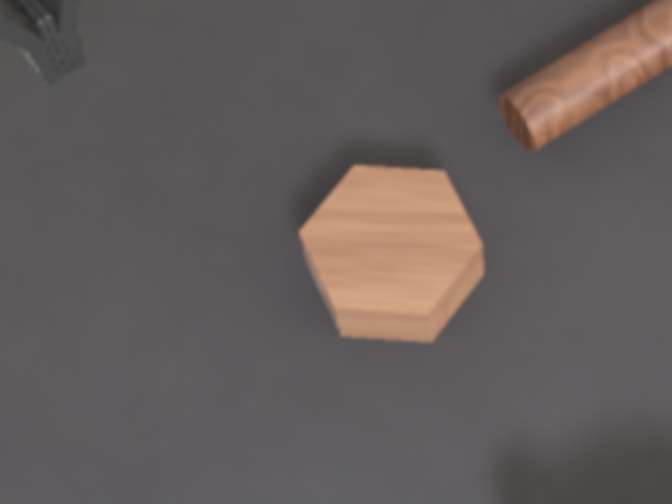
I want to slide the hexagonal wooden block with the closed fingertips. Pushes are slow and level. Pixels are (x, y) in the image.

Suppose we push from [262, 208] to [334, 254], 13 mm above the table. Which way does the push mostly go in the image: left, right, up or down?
right

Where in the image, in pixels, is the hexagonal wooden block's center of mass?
[392, 253]

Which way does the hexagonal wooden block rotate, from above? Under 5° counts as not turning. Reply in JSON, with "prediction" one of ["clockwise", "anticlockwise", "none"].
{"prediction": "anticlockwise"}
